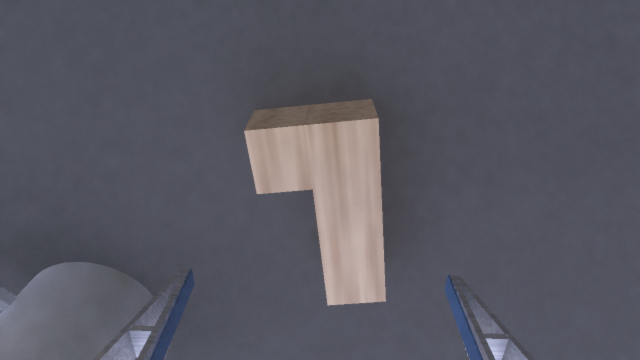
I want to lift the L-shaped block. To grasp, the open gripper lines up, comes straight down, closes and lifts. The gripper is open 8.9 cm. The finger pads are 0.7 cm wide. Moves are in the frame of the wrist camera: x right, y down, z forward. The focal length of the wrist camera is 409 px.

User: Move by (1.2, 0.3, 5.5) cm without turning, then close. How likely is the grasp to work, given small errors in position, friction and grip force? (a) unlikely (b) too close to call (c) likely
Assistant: c

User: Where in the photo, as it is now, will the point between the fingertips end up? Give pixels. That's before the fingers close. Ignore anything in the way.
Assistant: (344, 258)

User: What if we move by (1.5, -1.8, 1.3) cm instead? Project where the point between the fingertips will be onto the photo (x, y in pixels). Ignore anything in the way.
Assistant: (359, 224)

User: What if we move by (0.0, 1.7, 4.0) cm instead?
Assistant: (319, 296)
